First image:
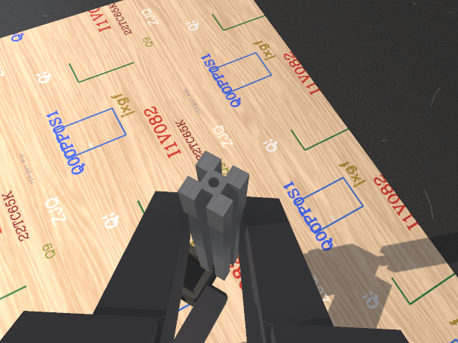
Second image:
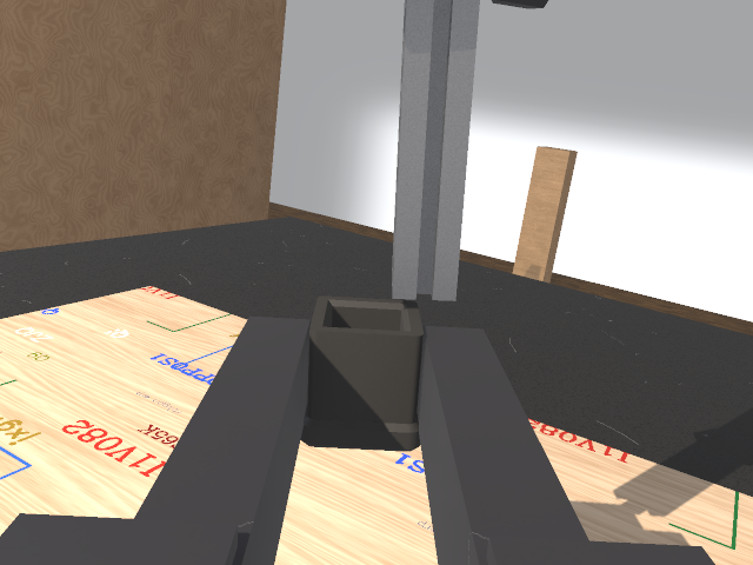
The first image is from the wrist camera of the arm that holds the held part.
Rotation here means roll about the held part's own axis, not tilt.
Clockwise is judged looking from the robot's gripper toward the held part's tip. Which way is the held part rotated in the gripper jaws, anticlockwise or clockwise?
clockwise
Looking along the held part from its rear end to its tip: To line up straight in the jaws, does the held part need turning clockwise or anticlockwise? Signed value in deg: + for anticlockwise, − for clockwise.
28
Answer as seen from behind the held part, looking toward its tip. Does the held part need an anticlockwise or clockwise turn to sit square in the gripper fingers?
anticlockwise
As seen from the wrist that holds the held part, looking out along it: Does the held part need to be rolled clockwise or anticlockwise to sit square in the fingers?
anticlockwise
